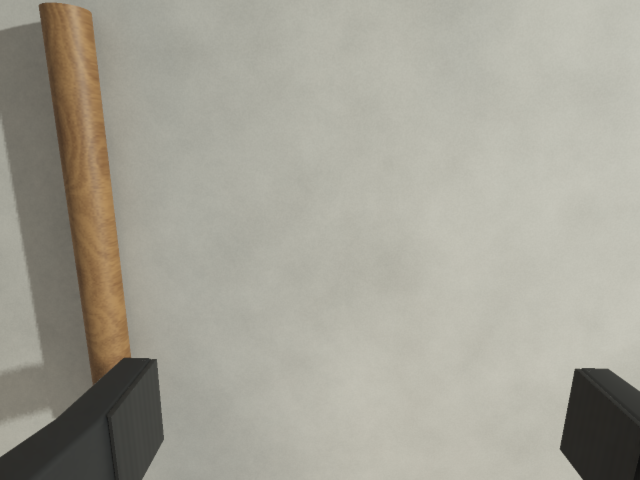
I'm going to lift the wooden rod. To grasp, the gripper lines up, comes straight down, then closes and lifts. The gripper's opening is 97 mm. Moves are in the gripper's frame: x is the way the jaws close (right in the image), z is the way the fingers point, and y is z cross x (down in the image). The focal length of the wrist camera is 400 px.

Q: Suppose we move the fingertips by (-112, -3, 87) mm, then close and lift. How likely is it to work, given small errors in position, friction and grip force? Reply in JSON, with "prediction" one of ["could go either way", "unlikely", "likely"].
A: {"prediction": "likely"}
